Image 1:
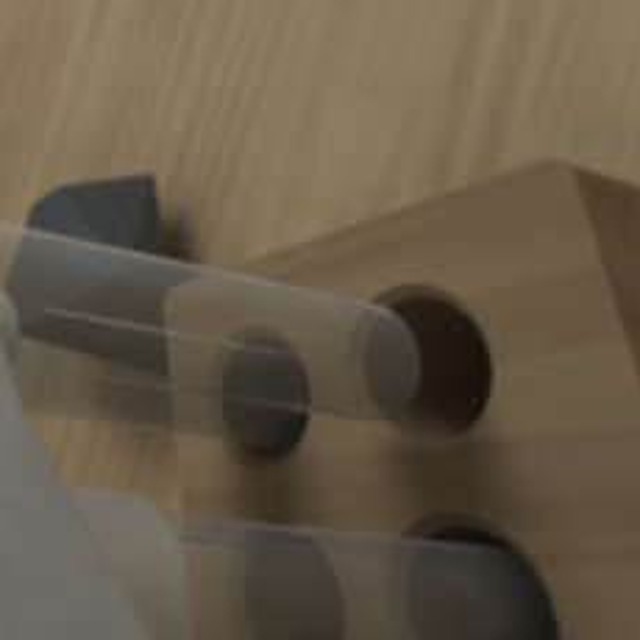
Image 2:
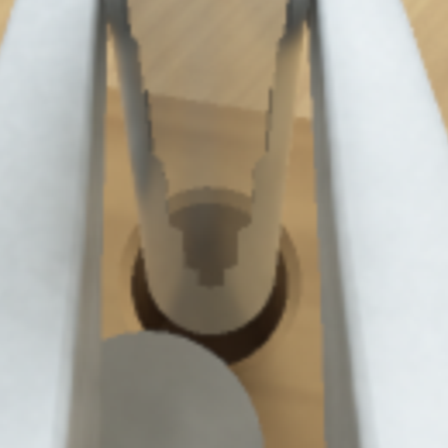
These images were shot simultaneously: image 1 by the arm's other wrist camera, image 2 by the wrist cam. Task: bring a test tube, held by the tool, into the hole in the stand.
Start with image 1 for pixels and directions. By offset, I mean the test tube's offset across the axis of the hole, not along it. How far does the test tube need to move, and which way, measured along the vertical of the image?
0.7 mm toward the top
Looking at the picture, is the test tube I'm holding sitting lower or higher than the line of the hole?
lower
